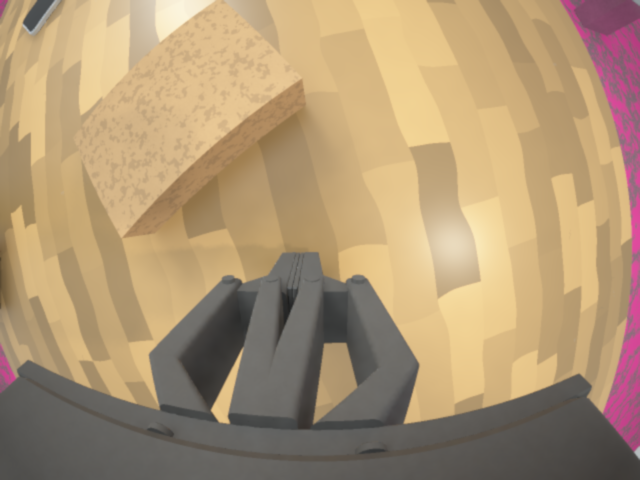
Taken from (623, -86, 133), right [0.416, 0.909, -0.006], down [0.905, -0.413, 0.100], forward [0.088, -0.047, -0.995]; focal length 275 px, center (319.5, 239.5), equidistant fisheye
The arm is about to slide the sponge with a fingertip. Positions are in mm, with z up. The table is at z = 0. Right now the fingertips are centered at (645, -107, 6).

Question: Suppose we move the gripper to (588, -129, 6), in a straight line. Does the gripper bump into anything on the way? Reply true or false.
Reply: true

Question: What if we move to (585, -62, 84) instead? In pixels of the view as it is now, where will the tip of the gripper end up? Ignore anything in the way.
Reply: (349, 10)

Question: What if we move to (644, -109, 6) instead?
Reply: (295, 274)

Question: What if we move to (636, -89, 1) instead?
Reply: (327, 238)
